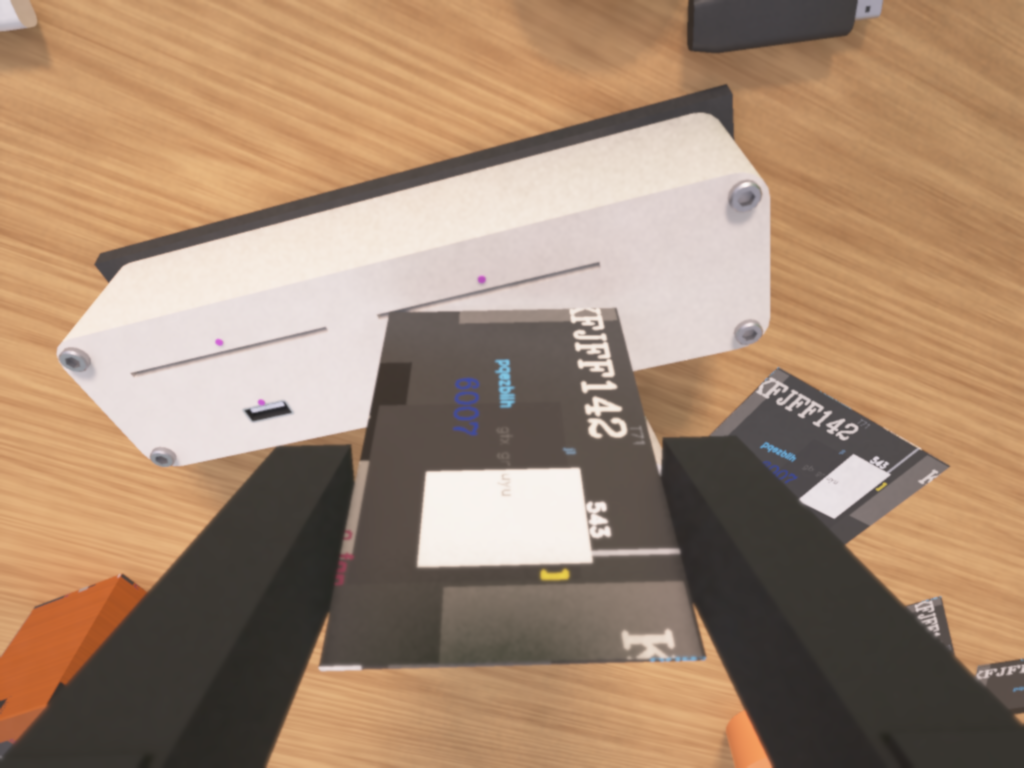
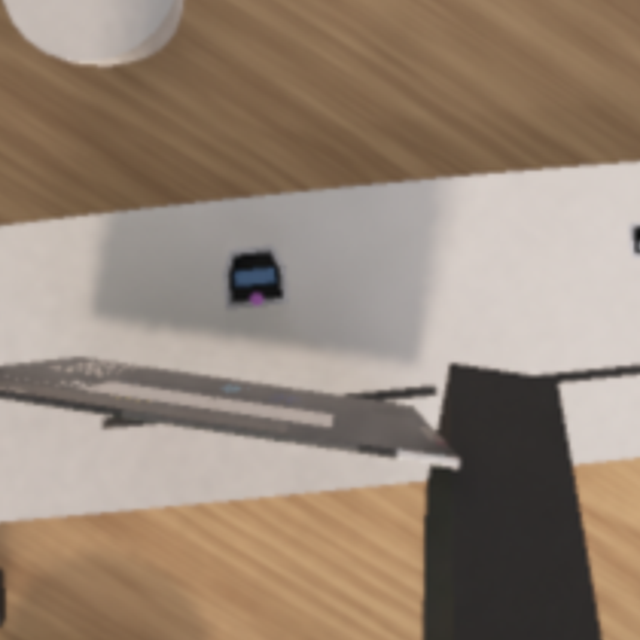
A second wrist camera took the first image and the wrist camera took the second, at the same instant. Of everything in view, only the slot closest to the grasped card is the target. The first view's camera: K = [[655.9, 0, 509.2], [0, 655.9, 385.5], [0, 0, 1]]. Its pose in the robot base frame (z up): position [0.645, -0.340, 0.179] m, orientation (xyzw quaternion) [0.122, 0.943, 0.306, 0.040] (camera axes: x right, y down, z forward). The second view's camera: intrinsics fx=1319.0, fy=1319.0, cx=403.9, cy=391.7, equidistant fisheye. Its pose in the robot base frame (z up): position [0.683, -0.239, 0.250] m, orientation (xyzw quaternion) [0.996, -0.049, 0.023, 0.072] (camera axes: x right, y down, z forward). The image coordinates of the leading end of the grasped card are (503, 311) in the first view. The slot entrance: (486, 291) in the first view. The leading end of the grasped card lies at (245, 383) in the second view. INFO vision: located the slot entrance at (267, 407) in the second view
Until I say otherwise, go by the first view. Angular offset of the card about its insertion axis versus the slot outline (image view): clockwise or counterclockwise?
clockwise
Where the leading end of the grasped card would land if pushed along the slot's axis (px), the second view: (246, 382)
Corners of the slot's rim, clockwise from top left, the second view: (104, 418), (433, 385), (434, 396), (105, 429)
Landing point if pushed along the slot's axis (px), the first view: (503, 303)
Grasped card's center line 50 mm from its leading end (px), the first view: (507, 469)
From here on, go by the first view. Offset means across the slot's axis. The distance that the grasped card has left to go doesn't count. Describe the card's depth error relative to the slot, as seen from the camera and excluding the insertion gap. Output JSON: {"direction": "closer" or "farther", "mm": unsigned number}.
{"direction": "farther", "mm": 3.4}
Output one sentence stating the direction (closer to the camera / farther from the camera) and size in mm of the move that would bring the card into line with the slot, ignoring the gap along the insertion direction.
Move it 3.4 mm closer to the camera.
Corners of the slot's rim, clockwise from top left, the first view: (378, 313), (597, 262), (598, 268), (381, 319)
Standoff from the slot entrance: 3.1 mm
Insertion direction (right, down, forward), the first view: [-0.02, -0.66, 0.75]
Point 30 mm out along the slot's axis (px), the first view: (485, 373)
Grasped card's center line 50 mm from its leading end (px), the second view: (214, 400)
